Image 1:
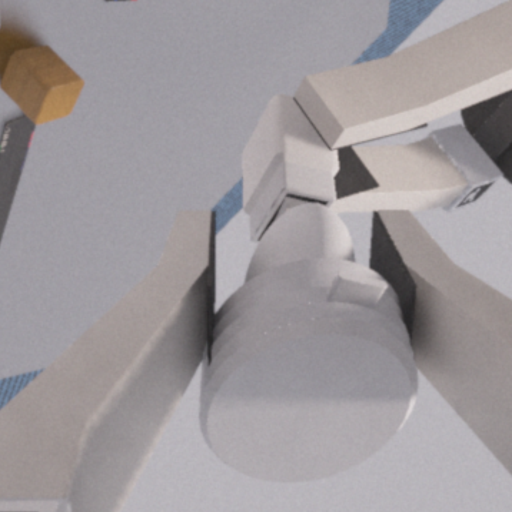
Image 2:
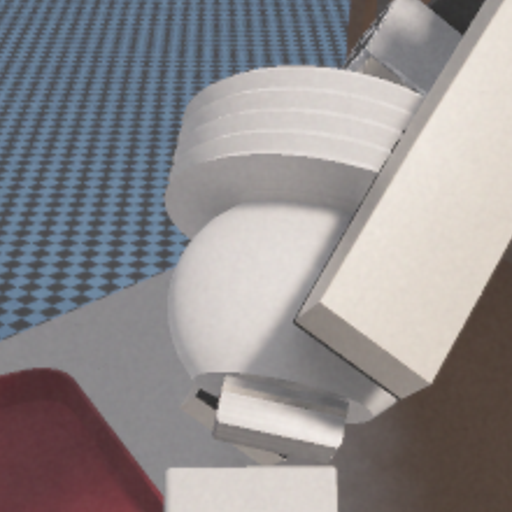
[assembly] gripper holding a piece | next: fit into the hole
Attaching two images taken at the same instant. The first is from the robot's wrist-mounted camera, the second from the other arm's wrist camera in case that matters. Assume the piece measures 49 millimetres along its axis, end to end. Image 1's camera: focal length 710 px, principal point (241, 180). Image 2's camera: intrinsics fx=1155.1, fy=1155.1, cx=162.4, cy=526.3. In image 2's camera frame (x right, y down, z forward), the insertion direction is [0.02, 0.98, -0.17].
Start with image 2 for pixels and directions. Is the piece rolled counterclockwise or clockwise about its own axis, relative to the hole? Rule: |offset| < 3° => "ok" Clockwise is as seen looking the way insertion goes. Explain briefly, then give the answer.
Across its leading end, its midline runs from (216, 430) to (332, 456)
Matched to the hole, that would run from (216, 431) to (332, 455)
So it's rolled about 2° counterclockwise
So: ok
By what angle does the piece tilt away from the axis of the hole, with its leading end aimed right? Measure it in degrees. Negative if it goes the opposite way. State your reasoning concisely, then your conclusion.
Leading end at (274, 443)
30 mm back along its center line: (312, 251)
If it were straight, that would be at (267, 239)
The difference has a component of 45.1 px right
At about 6.98 px/mm, that's 45.1 / 6.98 = 6.5 mm
Its rear end leans asin(6.5 / 30) = 13° that way, so its leading end points left
So: -13
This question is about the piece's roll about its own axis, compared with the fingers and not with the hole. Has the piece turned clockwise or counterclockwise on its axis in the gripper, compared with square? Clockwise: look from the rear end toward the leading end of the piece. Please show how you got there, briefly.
Across its leading end, its midline runs from (216, 430) to (332, 456)
Square in the fingers, that would run from (220, 425) to (326, 460)
So it's rolled about 17° clockwise
So: clockwise
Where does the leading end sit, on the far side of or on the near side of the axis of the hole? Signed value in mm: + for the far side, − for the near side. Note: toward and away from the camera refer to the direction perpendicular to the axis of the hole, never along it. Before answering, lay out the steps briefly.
Image 2: leading end at (274, 443), hole at (246, 477)
Image 1: leading end at (289, 228), hole at (291, 221)
Let g be the gap along the axis, d the offset away from image 2's camera, and s the offset to the right in image 2
s ≈ 3.9 mm
In image 2 it looks 4.5 mm out along the axis: 0.98 g - 0.21 d = 4.5
In image 1 it looks -0.6 mm across the axis (right is positive): -0.86 d + 0.51 s = -0.6
Solving: g = 5.2 mm, d = 3.0 mm
So: +3.0
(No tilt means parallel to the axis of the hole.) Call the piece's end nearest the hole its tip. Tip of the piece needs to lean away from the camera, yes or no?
Yes
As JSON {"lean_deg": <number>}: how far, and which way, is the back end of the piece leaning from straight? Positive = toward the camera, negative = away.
{"lean_deg": -6}
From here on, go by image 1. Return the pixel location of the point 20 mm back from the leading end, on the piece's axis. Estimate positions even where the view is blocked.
(295, 293)
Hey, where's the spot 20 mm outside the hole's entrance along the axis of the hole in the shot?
(296, 296)
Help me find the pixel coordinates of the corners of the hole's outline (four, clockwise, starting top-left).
(288, 194), (326, 202), (294, 246), (258, 239)
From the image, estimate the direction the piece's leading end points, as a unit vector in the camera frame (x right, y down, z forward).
[-0.01, -0.60, 0.80]
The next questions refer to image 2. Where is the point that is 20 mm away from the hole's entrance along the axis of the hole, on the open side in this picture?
(242, 336)
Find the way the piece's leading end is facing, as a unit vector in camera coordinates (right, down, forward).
[-0.21, 0.95, -0.25]
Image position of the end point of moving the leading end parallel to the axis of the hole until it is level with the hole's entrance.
(275, 480)
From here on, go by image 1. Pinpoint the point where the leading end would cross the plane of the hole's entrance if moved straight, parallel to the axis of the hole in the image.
(287, 209)
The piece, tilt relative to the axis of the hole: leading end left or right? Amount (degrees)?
1° left
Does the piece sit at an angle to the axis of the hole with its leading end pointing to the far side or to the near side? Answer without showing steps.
far side
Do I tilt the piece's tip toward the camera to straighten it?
Yes.
